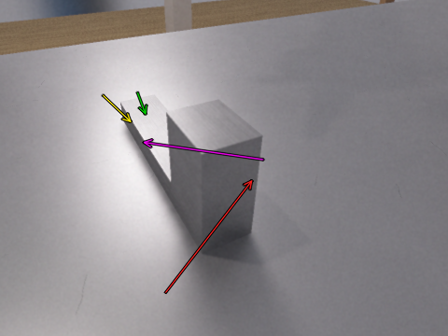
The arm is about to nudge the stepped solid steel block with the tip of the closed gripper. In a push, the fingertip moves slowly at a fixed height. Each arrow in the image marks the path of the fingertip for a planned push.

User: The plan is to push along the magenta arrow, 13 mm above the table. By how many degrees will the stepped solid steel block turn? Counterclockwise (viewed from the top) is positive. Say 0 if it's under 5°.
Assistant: 26
